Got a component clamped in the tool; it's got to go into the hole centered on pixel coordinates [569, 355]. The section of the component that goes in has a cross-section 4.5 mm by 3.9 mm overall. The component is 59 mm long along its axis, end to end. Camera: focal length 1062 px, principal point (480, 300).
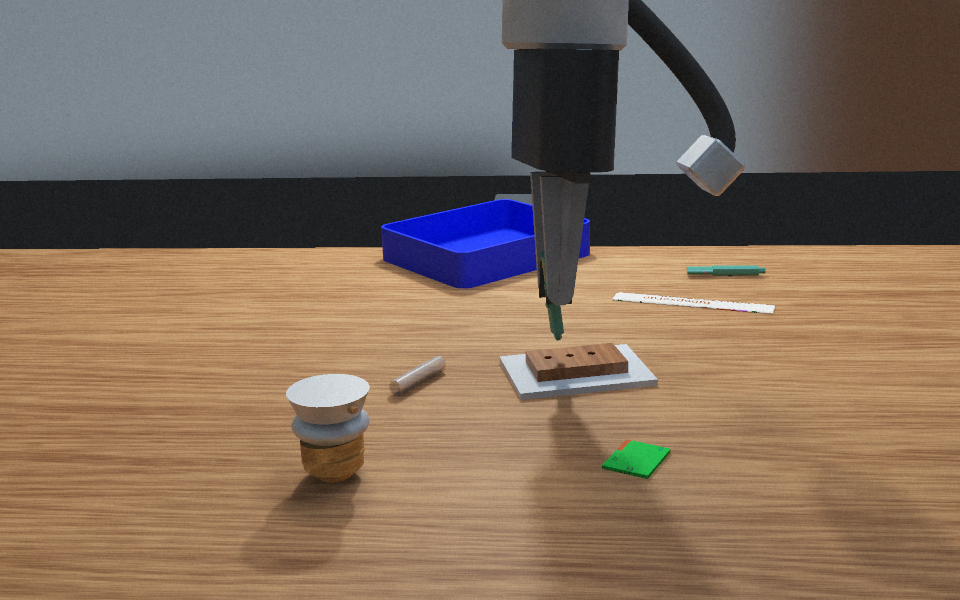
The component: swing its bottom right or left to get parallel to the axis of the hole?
left
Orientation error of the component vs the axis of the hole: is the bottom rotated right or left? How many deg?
6 degrees right
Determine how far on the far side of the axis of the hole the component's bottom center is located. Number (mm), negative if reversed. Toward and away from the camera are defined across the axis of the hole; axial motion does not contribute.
-2
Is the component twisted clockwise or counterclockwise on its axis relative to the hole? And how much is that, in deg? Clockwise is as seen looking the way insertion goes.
Can't tell exactly from this view: probably between 40 degrees clockwise and 21 degrees counterclockwise. A closer look or another angle would help.
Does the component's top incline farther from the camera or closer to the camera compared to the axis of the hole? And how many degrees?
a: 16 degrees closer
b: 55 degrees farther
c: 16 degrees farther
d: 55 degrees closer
a
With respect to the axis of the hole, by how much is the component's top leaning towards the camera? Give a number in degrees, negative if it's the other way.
16
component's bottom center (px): (558, 338)
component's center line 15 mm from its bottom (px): (555, 318)
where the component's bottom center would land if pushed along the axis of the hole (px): (558, 356)
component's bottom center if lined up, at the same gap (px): (569, 337)
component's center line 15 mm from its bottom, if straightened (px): (558, 314)
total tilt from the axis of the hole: 17 degrees
